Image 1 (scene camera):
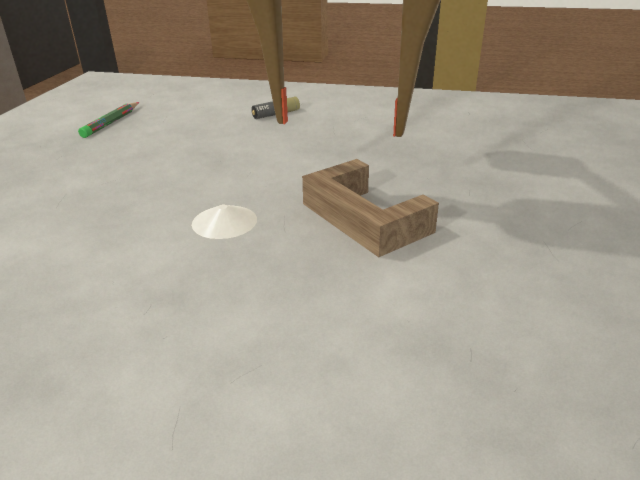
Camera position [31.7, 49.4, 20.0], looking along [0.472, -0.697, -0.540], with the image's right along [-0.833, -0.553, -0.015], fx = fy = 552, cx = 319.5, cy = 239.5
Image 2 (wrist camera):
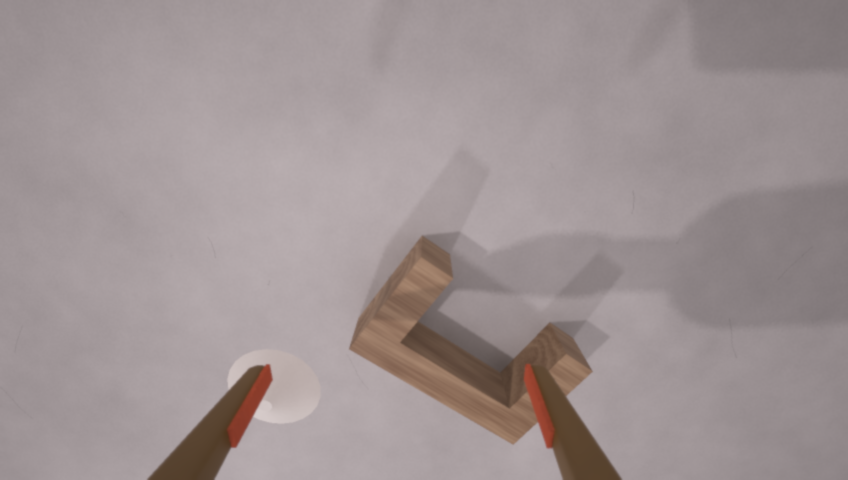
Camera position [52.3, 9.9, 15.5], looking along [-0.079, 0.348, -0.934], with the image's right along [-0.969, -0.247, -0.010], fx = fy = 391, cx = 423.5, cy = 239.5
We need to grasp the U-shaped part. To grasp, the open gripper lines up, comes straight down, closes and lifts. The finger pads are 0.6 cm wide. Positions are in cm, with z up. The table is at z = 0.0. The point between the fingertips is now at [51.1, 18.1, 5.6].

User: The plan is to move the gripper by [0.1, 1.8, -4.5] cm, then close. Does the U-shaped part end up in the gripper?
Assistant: Yes.
